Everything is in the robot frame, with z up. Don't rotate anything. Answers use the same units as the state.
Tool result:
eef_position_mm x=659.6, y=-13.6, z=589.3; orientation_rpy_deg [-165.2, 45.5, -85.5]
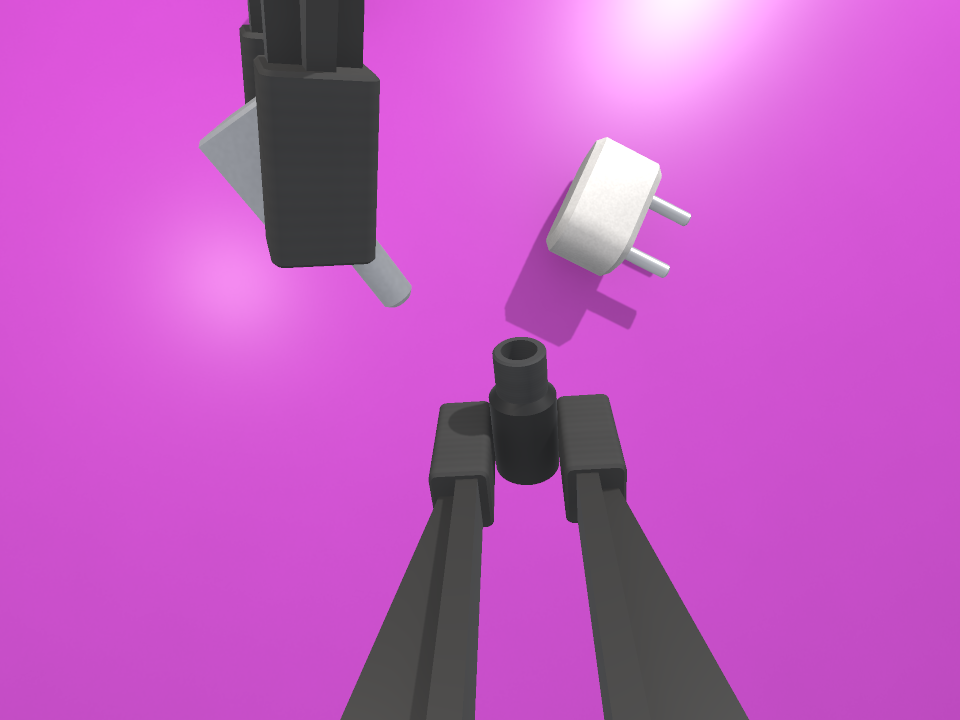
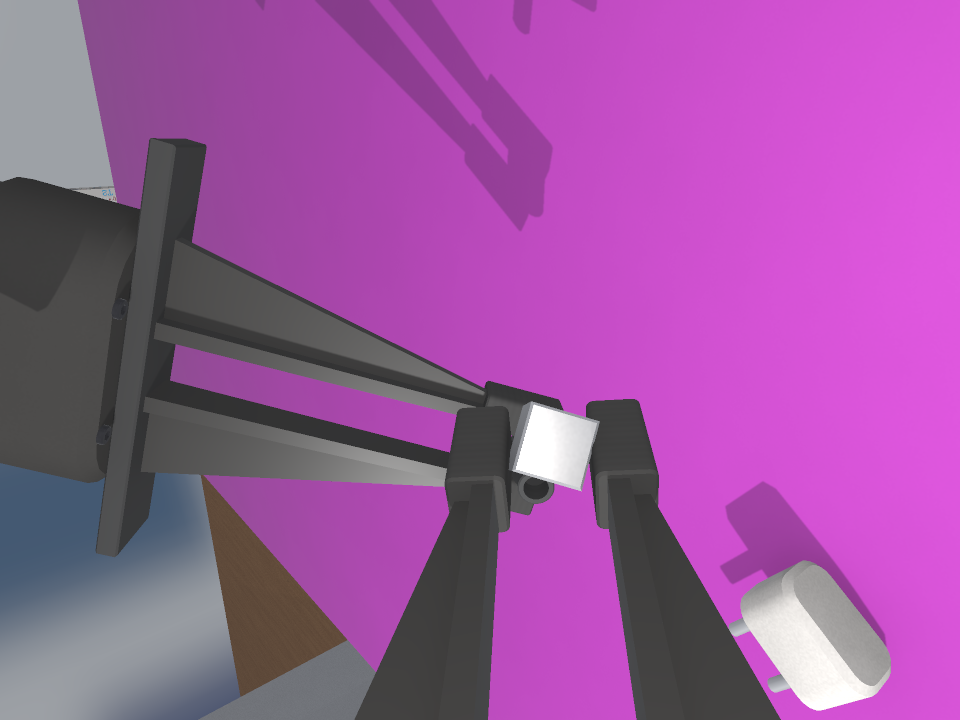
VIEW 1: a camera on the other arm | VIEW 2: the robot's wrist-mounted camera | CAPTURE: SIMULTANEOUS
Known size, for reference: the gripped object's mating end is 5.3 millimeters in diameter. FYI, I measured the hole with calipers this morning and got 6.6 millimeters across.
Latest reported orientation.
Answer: [-165.2, 45.5, -85.5]
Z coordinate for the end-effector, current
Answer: 589.3
